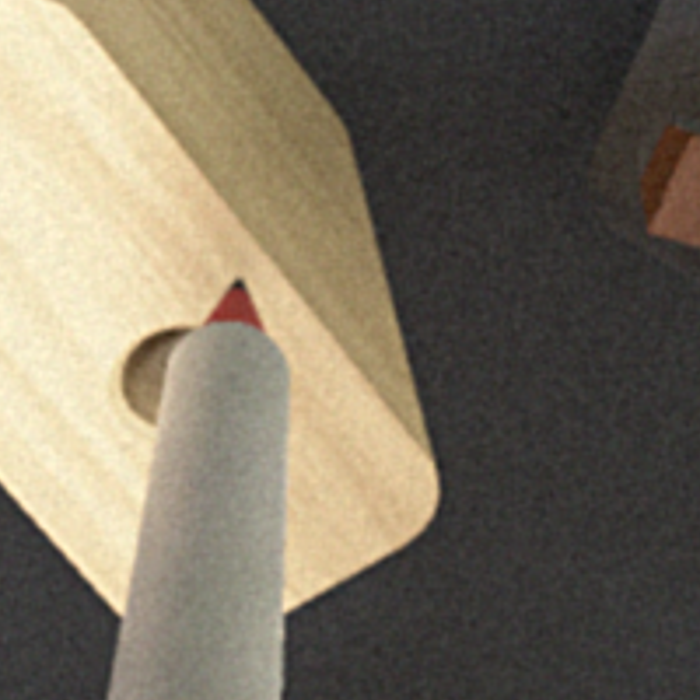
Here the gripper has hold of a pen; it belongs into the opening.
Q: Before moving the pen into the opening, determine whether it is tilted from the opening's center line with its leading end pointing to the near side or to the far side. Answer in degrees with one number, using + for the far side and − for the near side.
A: 12
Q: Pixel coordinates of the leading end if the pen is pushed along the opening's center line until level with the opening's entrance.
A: (238,277)
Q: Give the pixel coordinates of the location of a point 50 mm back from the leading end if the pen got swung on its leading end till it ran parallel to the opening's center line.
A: (294,672)
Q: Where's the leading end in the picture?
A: (239,283)
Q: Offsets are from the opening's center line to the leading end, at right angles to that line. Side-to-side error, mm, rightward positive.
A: 6 mm
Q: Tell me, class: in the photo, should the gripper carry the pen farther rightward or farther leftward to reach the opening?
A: It should carry it farther leftward.
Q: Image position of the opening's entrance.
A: (183,387)
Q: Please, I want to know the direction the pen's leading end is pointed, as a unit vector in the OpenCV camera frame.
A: [0.10, -0.17, 0.98]
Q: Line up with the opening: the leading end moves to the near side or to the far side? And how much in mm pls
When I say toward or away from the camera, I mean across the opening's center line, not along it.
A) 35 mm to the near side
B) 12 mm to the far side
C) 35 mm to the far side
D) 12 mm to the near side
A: B
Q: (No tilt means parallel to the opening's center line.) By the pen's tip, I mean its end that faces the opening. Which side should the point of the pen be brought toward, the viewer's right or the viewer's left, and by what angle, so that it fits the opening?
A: The viewer's left, 6°
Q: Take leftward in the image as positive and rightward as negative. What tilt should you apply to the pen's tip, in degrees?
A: 6°
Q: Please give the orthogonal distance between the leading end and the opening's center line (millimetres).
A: 13 mm
